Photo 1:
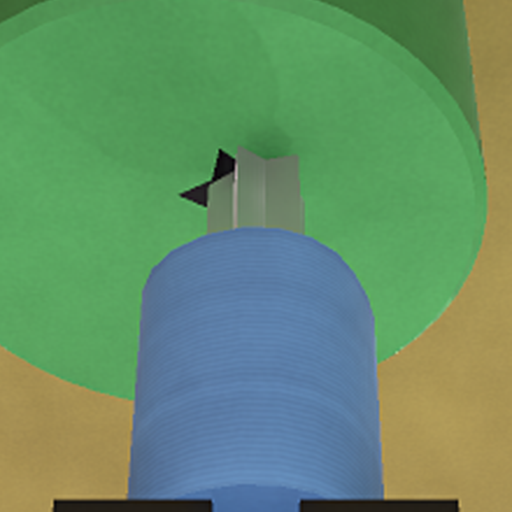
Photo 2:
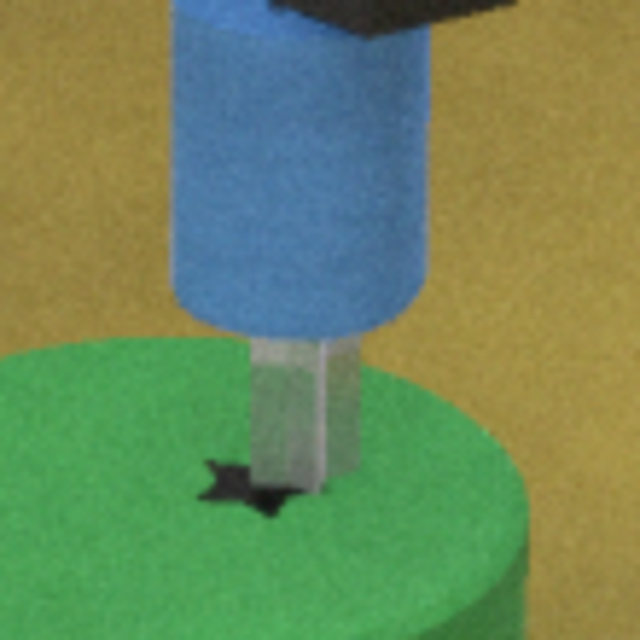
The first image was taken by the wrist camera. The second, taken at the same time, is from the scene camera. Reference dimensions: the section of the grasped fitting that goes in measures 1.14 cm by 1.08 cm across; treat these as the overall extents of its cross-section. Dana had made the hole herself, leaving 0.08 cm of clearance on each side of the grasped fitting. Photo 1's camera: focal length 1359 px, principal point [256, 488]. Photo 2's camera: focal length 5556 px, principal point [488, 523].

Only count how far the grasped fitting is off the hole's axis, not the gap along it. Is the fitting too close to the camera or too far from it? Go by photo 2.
Too far
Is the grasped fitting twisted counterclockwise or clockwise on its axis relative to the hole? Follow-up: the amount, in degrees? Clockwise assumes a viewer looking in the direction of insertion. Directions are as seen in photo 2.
counterclockwise, 7°
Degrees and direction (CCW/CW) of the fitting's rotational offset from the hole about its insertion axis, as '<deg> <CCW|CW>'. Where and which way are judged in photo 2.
7 CCW
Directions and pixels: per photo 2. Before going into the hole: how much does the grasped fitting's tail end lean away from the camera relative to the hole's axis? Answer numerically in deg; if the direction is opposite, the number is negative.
0
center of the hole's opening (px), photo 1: [240, 195]
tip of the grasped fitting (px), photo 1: [260, 179]
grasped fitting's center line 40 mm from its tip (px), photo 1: [257, 464]
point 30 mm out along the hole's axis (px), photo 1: [236, 397]
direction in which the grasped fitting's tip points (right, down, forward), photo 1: [0.01, -0.83, 0.56]
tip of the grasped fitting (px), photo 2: [299, 470]
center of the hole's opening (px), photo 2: [258, 484]
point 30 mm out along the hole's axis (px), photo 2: [258, 205]
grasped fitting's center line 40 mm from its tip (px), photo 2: [301, 94]
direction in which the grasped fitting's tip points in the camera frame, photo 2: [-0.02, 0.88, 0.47]
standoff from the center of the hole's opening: 1.1 mm
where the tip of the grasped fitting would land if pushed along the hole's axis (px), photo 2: [299, 480]
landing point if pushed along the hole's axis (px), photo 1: [260, 173]
